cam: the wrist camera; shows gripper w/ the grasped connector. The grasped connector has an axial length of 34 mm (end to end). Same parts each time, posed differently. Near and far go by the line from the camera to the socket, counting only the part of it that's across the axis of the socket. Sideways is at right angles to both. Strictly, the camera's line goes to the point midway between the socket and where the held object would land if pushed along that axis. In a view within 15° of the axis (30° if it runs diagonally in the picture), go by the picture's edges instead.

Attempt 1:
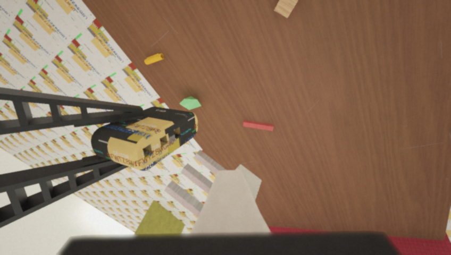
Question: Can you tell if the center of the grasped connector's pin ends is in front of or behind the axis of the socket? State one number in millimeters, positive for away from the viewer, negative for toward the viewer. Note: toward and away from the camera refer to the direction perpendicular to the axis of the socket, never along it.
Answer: -13

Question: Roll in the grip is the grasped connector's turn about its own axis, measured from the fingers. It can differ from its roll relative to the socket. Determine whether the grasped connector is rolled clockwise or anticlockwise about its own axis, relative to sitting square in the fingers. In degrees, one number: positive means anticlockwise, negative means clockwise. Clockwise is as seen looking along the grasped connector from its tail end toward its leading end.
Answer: 2.0

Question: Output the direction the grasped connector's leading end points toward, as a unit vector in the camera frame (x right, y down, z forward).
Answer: [-0.79, -0.61, 0.04]

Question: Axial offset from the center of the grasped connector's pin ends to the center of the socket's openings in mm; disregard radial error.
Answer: 26 mm

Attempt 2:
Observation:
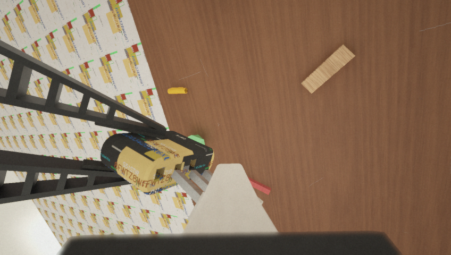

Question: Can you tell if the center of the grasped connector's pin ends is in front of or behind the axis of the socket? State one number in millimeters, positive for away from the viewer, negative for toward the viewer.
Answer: 3

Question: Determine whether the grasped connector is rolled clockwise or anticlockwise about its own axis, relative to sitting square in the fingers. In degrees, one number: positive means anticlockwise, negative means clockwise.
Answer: -33.1

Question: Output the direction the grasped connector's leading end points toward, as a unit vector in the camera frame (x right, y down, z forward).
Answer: [-0.71, -0.48, 0.51]

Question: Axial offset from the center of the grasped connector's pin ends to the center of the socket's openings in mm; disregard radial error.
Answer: 6 mm

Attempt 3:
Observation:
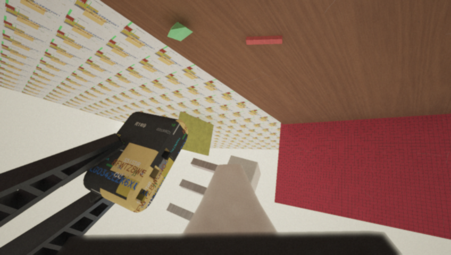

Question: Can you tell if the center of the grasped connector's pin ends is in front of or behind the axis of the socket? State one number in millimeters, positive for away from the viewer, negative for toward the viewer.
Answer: -1

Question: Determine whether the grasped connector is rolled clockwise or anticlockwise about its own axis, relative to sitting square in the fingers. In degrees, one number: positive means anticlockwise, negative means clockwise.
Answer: 31.7

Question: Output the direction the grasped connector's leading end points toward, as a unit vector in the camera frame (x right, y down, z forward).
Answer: [-0.89, -0.18, 0.41]

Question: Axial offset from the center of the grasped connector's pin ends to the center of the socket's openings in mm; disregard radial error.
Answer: 18 mm

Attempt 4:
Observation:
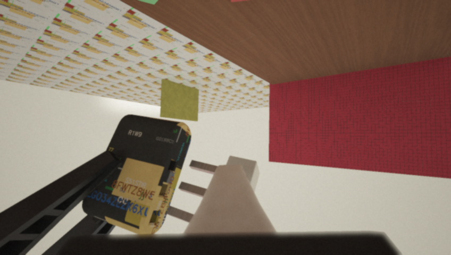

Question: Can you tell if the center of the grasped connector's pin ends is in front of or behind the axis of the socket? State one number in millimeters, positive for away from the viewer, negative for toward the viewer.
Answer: 5

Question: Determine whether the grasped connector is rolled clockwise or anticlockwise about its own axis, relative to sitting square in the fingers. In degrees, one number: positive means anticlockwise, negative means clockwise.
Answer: 30.5

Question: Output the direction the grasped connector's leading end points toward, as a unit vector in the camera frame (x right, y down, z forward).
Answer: [-0.91, -0.14, 0.39]

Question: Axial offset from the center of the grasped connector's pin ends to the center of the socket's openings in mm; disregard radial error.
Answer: 5 mm

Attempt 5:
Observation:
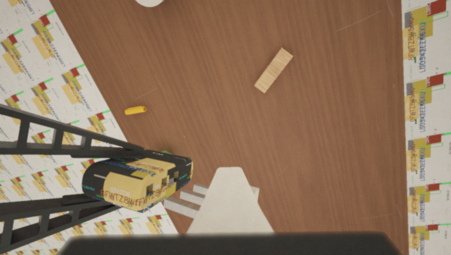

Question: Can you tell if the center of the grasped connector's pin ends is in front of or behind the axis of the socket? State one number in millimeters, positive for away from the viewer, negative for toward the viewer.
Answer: -5

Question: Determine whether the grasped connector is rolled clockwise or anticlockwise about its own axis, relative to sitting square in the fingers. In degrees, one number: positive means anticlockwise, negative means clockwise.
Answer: -22.9

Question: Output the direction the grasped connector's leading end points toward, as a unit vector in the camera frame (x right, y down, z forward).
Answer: [-0.91, -0.14, 0.39]

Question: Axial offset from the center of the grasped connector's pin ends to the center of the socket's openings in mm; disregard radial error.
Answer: 14 mm

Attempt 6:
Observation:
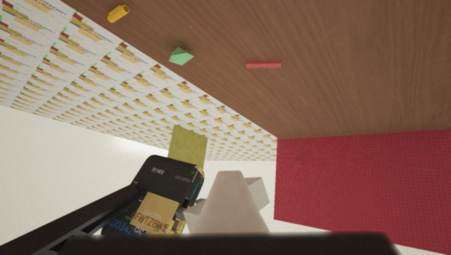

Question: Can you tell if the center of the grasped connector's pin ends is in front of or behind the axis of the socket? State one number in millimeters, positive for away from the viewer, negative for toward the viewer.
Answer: 2

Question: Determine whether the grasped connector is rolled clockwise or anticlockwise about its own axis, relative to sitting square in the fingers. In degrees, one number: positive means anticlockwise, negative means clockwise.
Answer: -6.2

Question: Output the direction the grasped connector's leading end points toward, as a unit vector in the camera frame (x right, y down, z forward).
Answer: [-0.61, 0.22, 0.76]

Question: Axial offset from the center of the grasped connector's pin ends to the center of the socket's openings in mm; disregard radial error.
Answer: 6 mm

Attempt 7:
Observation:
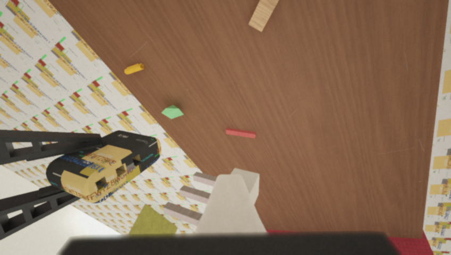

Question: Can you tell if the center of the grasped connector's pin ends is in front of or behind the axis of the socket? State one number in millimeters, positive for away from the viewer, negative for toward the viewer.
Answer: 0

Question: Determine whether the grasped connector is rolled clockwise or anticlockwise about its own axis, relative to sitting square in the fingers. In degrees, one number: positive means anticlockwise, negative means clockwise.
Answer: 0.0

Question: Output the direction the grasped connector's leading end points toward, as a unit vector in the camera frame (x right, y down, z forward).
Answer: [-0.91, -0.14, 0.39]

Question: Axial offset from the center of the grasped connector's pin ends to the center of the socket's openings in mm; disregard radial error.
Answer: 42 mm

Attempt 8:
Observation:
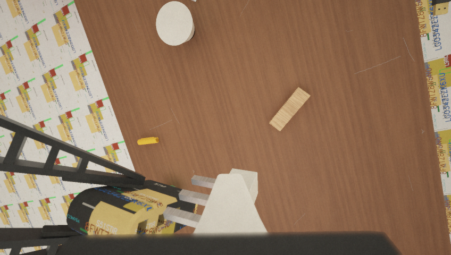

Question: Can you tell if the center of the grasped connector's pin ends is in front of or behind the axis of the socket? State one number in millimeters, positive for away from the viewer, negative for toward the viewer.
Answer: 2

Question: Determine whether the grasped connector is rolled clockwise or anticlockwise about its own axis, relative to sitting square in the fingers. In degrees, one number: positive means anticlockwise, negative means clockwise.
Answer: -0.1

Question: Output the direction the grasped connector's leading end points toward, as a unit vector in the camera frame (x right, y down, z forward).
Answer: [-0.93, -0.07, 0.37]

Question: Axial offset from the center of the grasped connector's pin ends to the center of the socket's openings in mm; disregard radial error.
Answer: 3 mm
